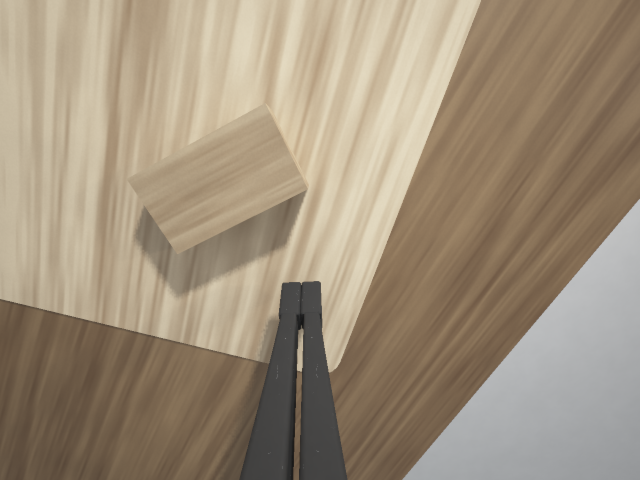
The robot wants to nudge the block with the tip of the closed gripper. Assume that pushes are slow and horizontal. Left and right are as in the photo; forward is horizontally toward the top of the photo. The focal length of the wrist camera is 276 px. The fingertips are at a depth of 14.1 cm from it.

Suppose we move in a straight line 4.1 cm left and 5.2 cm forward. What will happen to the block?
It slides, and turns clockwise by about 25° (seen from above).
